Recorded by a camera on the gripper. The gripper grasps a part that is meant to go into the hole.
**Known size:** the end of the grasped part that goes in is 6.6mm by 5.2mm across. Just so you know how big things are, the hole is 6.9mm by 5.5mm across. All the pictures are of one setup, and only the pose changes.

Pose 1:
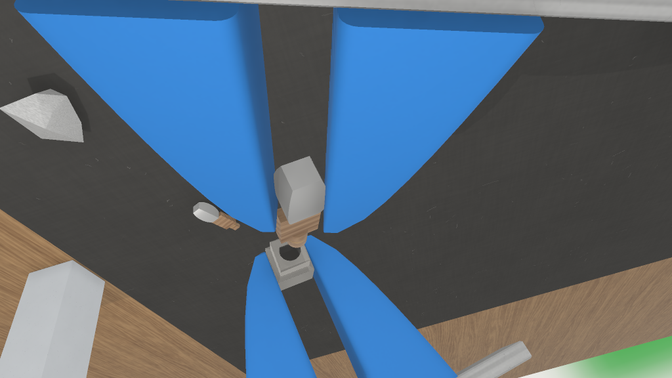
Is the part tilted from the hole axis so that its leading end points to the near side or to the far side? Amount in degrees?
0°
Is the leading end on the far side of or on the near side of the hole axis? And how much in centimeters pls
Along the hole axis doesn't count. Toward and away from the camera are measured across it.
0.1 cm to the far side
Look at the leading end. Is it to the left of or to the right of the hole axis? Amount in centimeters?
0.2 cm right
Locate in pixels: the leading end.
[296, 238]
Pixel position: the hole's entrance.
[289, 250]
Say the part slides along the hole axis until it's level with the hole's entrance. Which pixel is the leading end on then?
[295, 246]

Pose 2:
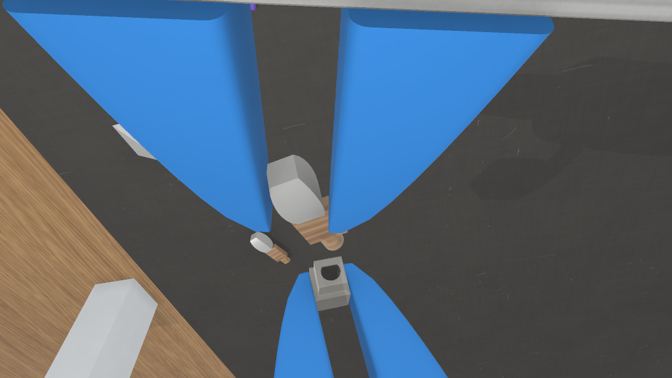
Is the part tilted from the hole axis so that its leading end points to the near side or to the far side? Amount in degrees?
6° to the far side
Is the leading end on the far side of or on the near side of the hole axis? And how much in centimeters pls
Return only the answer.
0.0 cm
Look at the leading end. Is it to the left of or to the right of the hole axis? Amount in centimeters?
0.0 cm
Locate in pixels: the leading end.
[334, 241]
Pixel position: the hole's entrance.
[330, 271]
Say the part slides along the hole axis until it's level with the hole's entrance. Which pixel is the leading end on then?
[330, 271]

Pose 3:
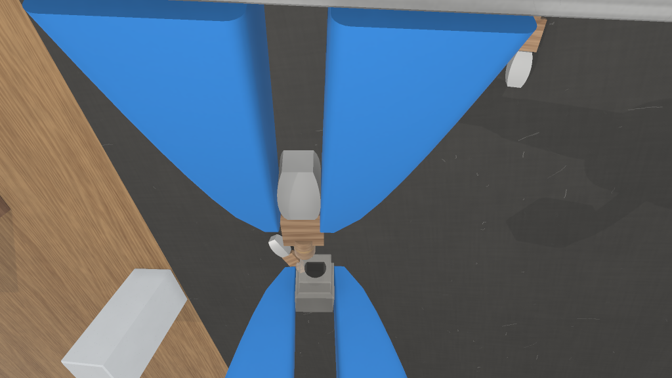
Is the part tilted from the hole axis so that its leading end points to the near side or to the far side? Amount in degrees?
0°
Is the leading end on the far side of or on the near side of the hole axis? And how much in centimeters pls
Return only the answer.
0.1 cm to the far side
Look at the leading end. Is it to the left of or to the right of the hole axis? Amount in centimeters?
0.3 cm left
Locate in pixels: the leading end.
[304, 251]
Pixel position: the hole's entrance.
[315, 267]
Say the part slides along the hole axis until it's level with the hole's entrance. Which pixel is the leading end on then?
[305, 265]

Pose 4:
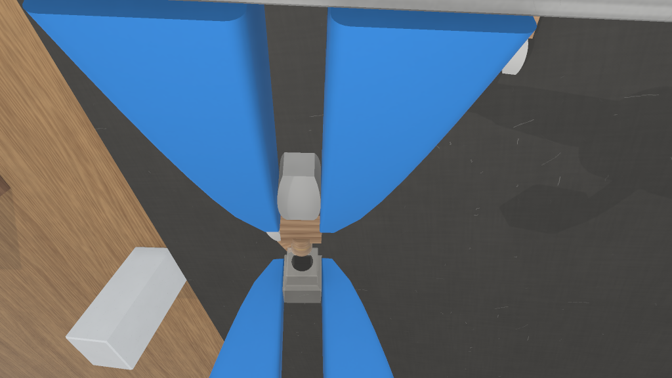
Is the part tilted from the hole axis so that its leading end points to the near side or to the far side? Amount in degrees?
0°
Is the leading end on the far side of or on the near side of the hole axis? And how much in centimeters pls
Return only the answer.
0.0 cm
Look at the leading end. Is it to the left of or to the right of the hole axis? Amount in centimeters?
0.0 cm
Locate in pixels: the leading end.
[301, 247]
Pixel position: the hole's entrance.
[302, 261]
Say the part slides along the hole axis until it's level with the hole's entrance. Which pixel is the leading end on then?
[302, 261]

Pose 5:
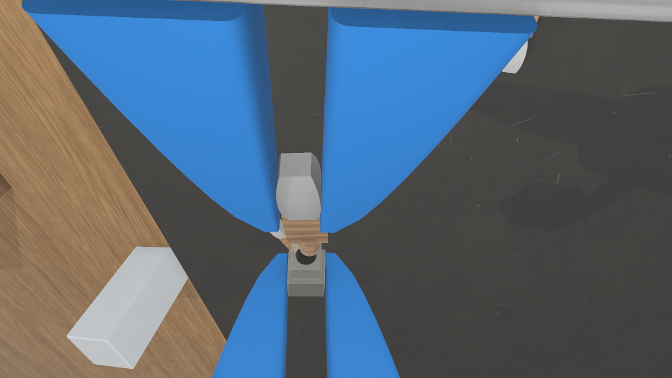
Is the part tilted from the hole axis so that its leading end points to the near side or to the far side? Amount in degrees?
0°
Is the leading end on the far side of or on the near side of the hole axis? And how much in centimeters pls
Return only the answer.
0.3 cm to the near side
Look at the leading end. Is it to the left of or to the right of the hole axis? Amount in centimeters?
0.1 cm right
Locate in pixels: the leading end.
[310, 247]
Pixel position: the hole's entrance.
[306, 255]
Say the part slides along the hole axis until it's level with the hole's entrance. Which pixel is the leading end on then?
[309, 262]

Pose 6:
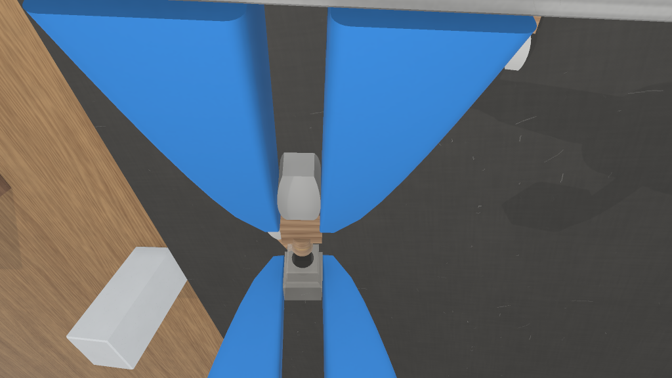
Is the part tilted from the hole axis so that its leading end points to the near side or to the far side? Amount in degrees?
0°
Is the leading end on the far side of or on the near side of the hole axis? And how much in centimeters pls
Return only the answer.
0.0 cm
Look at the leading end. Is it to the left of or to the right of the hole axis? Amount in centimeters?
0.0 cm
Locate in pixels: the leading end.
[302, 247]
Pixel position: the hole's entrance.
[302, 257]
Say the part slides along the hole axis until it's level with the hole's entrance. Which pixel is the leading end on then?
[302, 257]

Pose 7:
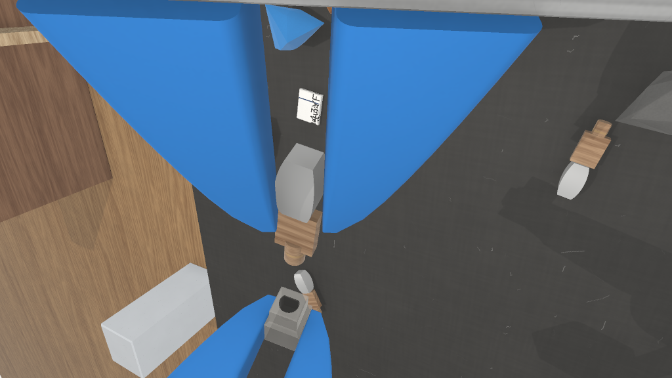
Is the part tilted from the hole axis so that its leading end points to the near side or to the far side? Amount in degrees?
0°
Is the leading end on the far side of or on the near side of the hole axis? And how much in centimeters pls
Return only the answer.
0.3 cm to the far side
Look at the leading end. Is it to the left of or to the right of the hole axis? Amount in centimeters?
0.1 cm right
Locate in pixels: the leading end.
[294, 257]
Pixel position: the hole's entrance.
[289, 303]
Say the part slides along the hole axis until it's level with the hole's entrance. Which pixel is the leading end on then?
[292, 296]

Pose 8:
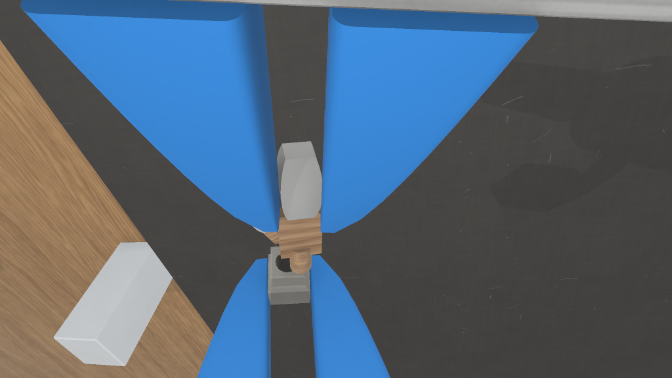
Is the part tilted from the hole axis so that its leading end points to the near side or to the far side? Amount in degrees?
18° to the near side
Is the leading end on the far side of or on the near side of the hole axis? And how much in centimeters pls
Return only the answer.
0.2 cm to the near side
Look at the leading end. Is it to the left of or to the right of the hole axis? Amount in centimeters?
0.4 cm right
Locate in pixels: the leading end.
[300, 265]
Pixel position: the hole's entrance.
[287, 261]
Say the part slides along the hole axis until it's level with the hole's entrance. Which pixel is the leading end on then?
[300, 266]
